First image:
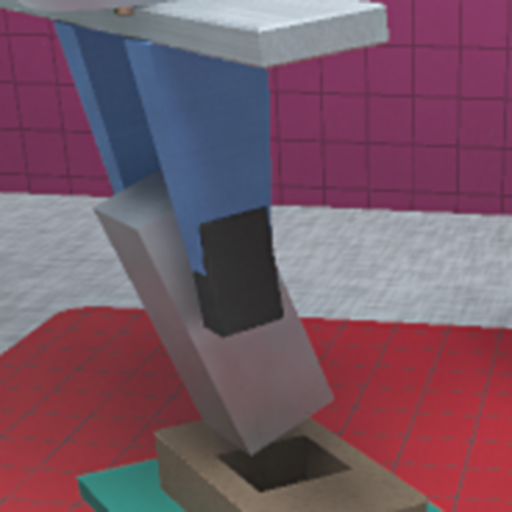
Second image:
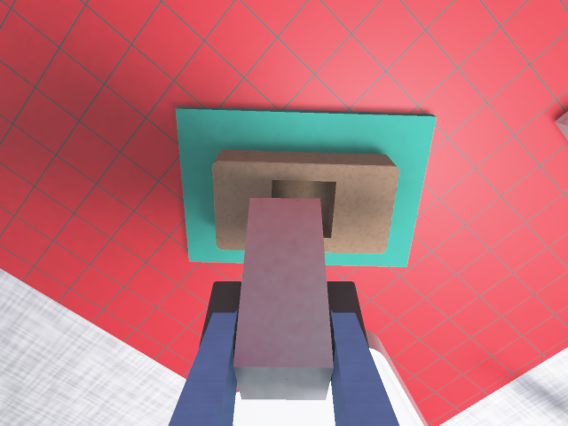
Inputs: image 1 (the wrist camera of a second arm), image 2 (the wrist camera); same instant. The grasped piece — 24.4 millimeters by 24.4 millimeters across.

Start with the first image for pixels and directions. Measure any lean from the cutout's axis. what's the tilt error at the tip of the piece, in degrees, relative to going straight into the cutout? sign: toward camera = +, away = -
-10°
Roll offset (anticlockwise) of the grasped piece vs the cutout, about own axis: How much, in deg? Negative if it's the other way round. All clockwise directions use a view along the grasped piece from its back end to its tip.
2
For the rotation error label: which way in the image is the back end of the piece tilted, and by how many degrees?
Left, 19°
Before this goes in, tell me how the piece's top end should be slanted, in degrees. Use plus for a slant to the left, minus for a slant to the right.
-19°
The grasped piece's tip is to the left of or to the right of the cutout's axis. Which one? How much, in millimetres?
left, 2.9 mm
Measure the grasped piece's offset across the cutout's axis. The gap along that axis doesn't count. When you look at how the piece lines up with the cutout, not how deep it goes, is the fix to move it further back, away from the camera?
No
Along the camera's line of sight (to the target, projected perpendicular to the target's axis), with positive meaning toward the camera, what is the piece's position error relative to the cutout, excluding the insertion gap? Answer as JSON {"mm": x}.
{"mm": -6.3}
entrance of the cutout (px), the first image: (283, 462)
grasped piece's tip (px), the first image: (268, 411)
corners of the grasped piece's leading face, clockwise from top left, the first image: (204, 422), (284, 370), (334, 399), (250, 455)
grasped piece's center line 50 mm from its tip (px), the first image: (179, 225)
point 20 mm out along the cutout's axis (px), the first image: (279, 383)
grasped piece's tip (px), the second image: (285, 221)
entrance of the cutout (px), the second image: (302, 210)
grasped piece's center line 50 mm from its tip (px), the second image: (283, 354)
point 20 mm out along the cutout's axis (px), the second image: (305, 234)
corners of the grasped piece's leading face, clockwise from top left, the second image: (249, 197), (320, 198), (316, 242), (254, 242)
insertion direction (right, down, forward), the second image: [0.00, -0.43, 0.90]
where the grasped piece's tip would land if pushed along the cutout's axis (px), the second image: (285, 209)
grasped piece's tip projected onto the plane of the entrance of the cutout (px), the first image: (270, 452)
